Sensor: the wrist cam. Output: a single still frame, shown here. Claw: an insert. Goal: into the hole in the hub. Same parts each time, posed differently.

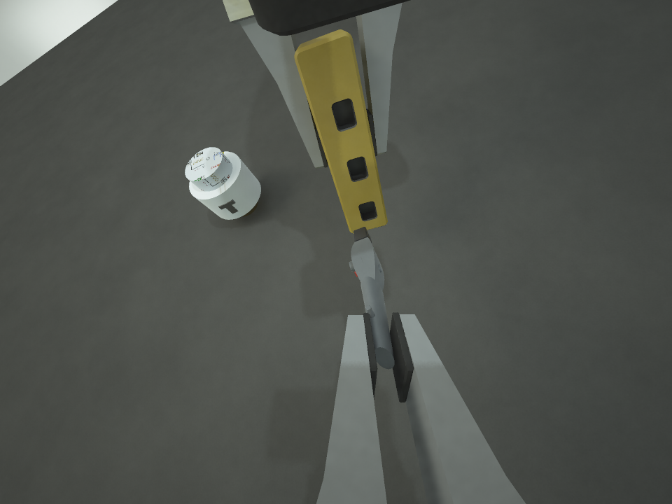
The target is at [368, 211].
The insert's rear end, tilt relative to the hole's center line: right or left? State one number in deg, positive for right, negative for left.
-1

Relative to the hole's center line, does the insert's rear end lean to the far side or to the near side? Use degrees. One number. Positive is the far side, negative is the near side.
-9

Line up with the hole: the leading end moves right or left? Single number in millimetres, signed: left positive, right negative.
-6

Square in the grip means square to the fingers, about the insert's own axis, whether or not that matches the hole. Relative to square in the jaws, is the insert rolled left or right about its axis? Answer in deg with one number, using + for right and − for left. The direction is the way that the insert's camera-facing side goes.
-23

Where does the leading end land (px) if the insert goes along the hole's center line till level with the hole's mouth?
[358, 218]

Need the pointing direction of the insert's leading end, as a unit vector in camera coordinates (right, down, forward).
[-0.01, -0.54, 0.84]

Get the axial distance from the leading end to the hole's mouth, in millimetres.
15 mm

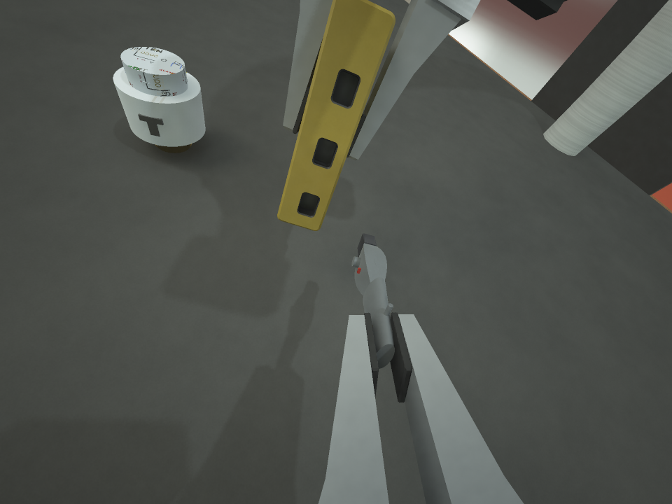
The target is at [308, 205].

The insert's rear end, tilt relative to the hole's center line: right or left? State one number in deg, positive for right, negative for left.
-2

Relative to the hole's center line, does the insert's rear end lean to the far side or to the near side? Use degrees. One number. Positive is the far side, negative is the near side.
-4

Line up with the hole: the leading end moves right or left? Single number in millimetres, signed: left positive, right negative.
27

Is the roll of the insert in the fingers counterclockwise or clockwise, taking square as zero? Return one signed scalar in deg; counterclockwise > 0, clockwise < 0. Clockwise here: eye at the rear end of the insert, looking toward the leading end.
-17

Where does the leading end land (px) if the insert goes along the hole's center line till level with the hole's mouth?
[365, 241]

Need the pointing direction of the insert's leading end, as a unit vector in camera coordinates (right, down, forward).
[0.02, -0.48, 0.88]

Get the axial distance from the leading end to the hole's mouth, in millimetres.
0 mm

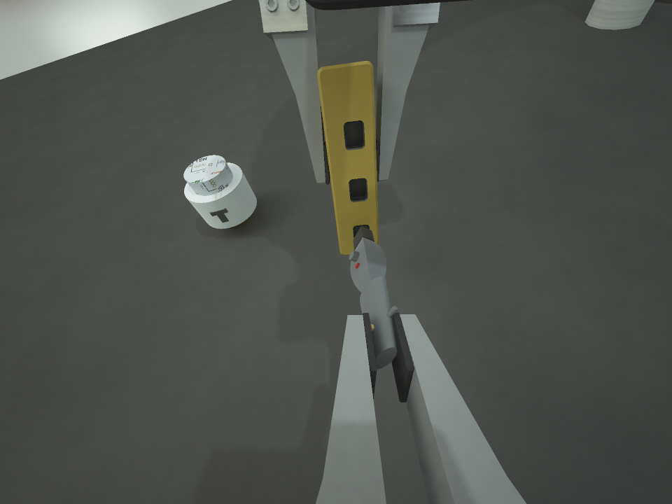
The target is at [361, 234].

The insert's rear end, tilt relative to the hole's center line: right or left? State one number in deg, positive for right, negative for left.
0

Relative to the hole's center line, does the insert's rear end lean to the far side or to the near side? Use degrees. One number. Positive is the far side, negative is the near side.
0

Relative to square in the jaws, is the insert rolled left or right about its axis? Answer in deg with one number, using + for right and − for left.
26

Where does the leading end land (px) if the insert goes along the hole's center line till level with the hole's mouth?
[361, 228]

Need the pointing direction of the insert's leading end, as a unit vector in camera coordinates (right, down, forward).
[-0.01, -0.54, 0.84]

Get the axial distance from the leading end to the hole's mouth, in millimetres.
7 mm

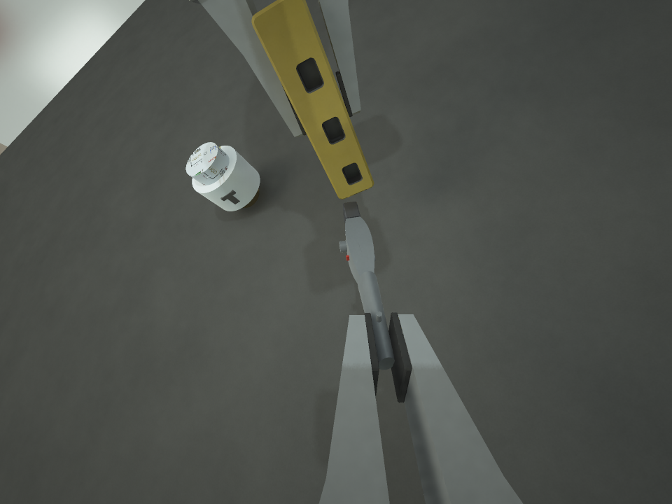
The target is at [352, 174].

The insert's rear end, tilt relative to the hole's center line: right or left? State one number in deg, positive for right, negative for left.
1

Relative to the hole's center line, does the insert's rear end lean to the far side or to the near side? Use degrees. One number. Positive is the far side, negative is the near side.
7

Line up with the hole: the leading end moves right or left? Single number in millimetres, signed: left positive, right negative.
-5

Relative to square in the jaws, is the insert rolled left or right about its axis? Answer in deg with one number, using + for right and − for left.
-4

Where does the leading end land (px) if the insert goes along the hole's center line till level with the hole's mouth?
[343, 179]

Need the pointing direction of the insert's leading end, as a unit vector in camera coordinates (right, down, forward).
[-0.12, -0.74, 0.67]

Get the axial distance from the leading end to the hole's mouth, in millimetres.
30 mm
